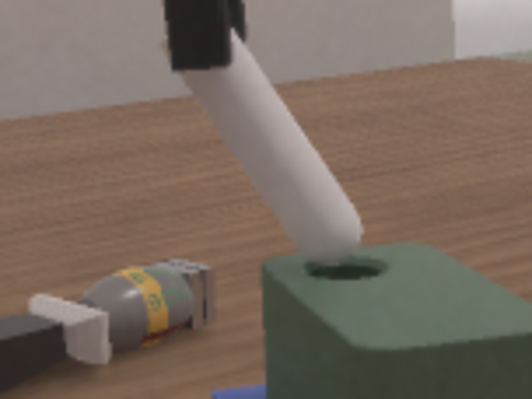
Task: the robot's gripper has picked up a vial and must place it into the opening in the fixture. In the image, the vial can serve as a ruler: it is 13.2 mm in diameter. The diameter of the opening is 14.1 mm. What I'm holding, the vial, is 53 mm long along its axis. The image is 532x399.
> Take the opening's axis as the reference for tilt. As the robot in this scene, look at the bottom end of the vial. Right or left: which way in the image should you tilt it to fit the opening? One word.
left
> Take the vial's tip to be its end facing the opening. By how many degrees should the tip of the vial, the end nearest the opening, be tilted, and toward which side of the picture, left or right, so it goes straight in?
32° to the left
